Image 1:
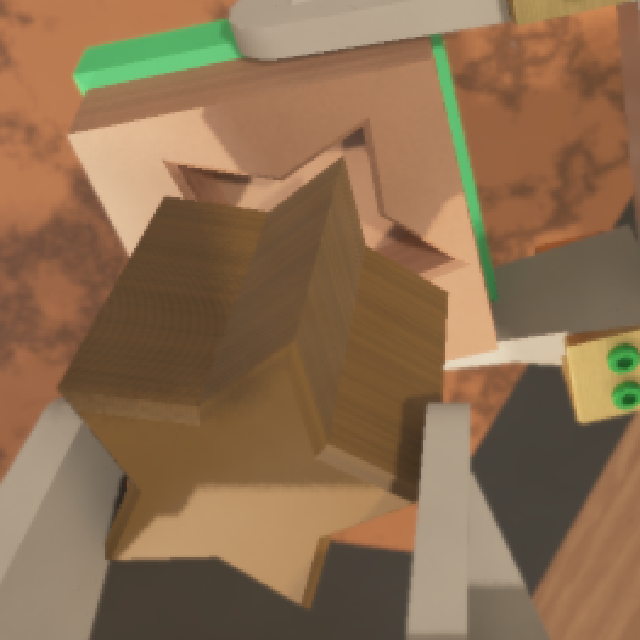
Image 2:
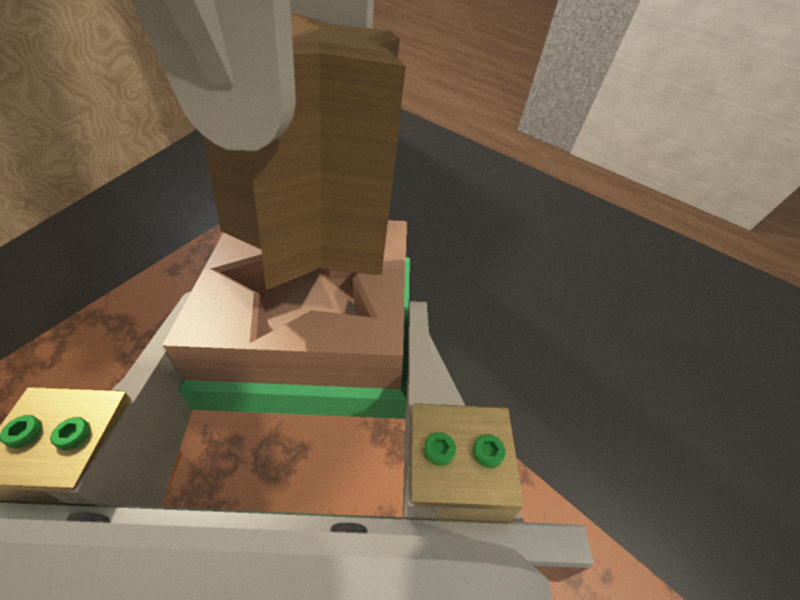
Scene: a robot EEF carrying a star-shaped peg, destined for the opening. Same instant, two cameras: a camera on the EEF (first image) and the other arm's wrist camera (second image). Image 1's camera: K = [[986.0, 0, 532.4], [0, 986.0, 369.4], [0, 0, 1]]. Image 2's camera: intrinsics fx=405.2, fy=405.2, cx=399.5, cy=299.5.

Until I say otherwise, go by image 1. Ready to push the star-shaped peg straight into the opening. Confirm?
No. Tilt the star-shaped peg's back end 7° right and 3° away from the camera, pivoting on its leading end. Roll it 3° clockwise, as seen from its back end. Shift the star-shaped peg 0.9 mm right and 2.5 mm away from the camera. Then slide it straight in.
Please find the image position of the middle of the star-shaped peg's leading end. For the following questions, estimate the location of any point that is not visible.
(300, 277)
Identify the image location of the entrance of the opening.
(308, 255)
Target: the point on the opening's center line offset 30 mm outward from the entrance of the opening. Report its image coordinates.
(301, 404)
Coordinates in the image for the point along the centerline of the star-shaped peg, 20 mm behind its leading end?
(274, 372)
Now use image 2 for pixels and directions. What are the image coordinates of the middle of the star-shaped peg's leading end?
(311, 243)
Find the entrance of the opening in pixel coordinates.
(304, 273)
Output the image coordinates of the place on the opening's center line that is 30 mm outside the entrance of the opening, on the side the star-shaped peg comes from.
(282, 150)
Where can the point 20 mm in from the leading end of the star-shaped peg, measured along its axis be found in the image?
(309, 152)
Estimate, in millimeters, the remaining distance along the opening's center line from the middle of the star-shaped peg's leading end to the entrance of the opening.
9.0 mm
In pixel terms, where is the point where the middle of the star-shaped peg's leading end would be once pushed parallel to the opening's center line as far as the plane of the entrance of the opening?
(316, 273)
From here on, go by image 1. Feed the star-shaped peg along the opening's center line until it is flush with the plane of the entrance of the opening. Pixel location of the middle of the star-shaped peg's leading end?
(302, 239)
